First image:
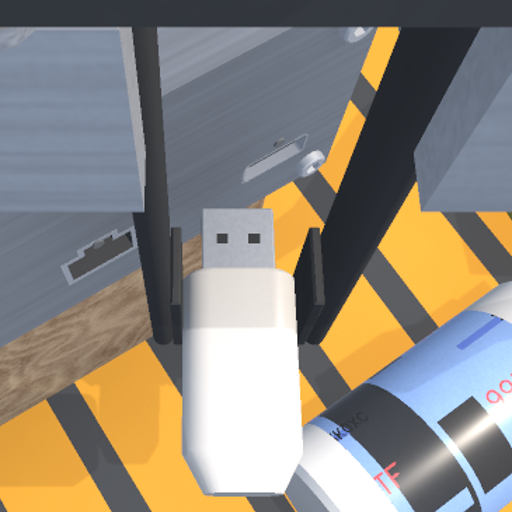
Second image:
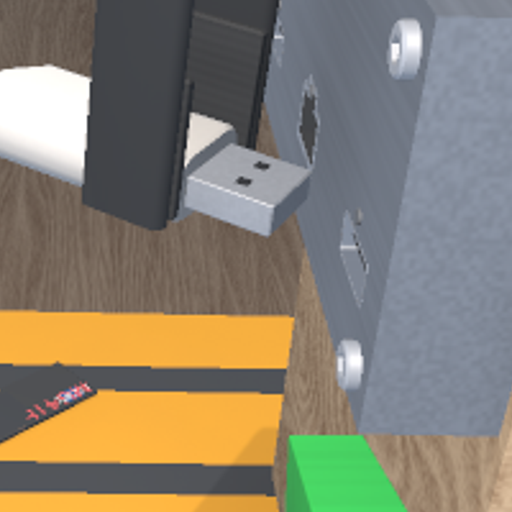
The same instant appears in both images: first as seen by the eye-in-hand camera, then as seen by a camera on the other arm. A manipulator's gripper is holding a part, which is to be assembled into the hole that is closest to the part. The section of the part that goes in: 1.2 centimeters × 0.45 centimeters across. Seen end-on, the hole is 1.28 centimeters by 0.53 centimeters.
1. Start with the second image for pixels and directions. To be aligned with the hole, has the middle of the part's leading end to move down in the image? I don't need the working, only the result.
Yes
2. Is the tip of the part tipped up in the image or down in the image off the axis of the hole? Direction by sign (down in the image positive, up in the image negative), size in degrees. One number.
18
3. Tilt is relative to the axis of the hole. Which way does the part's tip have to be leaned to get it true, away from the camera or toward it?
Away
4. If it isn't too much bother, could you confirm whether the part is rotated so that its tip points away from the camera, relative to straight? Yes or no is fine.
No
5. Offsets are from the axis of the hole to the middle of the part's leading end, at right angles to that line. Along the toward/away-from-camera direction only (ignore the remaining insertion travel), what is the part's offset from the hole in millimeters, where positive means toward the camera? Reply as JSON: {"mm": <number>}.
{"mm": -9.9}
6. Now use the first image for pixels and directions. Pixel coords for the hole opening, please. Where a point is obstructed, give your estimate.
[274, 158]
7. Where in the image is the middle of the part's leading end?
[236, 214]
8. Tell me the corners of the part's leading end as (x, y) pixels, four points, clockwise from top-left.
[201, 207], [273, 207], [270, 220], [201, 220]
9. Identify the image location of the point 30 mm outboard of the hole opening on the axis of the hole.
[375, 294]
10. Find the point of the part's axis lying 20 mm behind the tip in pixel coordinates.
[239, 324]
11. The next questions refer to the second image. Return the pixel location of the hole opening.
[352, 257]
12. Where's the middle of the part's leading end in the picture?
[291, 203]
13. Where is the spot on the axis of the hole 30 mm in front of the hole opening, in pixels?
[96, 250]
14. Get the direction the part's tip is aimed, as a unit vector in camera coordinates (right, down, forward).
[0.85, 0.34, -0.40]
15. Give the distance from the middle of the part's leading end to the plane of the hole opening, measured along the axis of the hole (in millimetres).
5.7
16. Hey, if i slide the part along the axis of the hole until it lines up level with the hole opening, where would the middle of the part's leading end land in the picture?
[336, 204]
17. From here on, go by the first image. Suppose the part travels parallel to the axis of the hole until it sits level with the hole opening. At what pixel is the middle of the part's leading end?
[218, 188]
